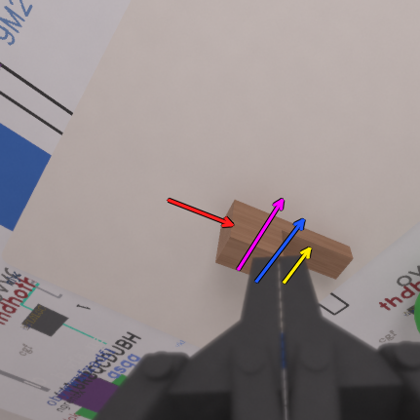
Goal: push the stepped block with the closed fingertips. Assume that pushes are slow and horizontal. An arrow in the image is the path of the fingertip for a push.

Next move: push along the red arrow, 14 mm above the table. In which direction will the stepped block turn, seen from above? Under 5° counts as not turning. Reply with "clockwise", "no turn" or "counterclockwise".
no turn
